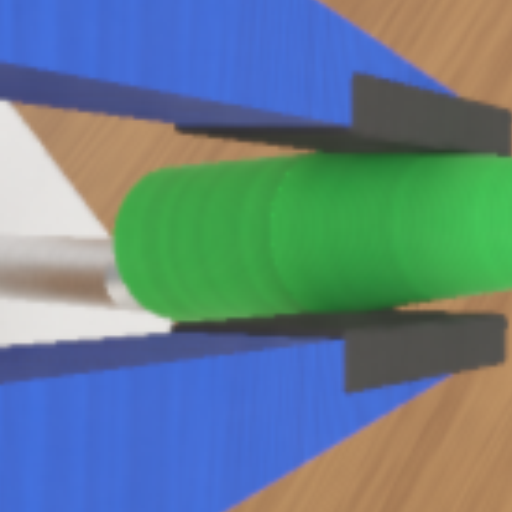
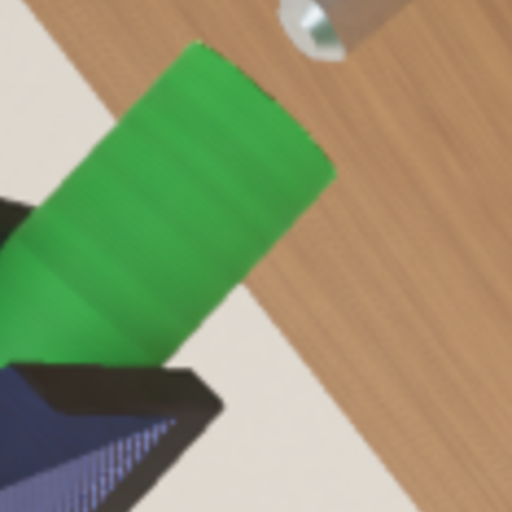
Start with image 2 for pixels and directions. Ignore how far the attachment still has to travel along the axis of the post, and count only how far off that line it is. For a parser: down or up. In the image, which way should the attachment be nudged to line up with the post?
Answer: up
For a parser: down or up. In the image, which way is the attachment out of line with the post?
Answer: down
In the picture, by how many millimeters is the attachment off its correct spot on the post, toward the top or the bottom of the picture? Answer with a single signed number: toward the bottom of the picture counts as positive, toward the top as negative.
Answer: +3.1 mm
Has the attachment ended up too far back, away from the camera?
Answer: No
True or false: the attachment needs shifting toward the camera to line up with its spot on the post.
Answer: False
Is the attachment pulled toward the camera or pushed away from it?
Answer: pulled
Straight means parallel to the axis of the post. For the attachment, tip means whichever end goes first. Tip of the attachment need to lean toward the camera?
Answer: No
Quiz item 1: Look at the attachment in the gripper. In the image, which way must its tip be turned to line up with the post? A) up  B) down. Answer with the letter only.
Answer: B
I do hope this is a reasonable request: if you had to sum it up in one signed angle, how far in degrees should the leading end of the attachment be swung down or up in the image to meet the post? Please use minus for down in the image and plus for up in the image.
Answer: -7°
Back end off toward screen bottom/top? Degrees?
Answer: Toward screen bottom, 7°
